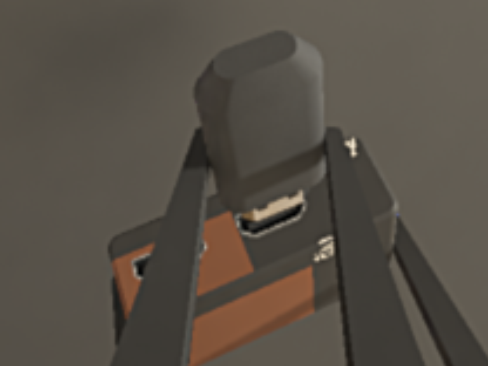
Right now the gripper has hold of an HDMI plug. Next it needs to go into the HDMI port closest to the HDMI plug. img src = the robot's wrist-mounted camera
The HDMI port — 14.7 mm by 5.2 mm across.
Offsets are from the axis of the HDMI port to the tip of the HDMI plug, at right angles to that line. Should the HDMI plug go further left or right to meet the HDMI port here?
left

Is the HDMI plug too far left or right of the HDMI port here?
right

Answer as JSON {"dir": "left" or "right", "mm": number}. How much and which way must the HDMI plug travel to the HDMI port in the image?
{"dir": "left", "mm": 0.8}

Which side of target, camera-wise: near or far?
Near.

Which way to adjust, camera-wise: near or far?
Far.
